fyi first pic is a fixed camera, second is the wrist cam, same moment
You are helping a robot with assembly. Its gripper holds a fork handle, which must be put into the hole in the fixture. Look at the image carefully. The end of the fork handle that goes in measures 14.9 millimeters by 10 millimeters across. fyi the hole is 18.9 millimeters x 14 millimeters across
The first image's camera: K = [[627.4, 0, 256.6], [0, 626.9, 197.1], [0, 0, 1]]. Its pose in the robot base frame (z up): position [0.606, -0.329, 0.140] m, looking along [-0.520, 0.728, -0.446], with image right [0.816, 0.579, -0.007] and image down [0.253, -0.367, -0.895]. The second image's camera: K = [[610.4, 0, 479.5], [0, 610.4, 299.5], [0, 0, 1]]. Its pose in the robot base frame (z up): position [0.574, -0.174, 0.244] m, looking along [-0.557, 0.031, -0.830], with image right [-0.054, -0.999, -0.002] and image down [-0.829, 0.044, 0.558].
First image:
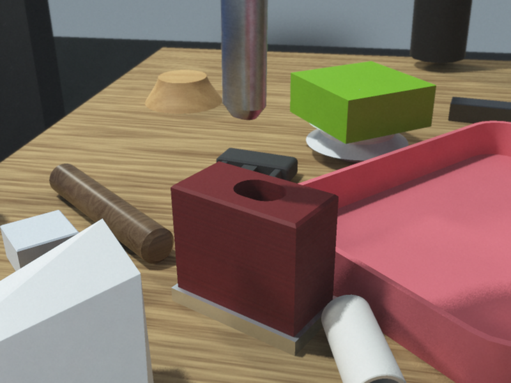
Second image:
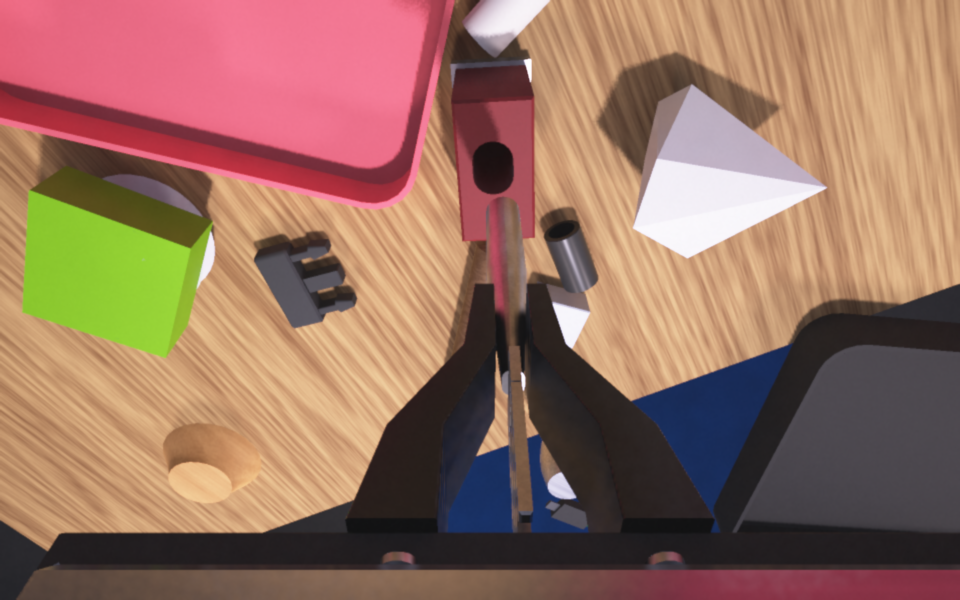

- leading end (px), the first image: (244,116)
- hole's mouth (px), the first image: (259,190)
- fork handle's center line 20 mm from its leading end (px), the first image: (244,53)
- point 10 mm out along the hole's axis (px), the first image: (259,162)
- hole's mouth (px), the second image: (493,168)
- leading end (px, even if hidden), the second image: (502,214)
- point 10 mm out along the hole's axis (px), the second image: (493,180)
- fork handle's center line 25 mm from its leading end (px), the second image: (504,253)
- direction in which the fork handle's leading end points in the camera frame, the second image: [0.00, -0.55, 0.84]
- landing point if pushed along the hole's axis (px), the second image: (500,180)
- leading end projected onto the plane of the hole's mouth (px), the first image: (245,189)
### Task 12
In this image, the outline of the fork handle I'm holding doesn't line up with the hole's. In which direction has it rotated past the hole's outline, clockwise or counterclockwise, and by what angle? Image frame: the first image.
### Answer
Clockwise, 3°.
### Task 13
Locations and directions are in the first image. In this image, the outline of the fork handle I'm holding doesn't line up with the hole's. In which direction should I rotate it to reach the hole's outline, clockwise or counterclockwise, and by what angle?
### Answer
Counterclockwise, 3°.
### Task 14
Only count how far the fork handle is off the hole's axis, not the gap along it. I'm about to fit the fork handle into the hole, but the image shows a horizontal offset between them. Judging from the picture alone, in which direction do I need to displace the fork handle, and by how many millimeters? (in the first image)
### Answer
Right, 4.9 mm.
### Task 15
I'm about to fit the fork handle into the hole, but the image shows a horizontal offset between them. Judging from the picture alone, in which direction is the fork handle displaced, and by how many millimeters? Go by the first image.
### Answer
Left, 4.9 mm.
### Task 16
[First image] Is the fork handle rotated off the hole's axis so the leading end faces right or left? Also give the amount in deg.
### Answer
1° left
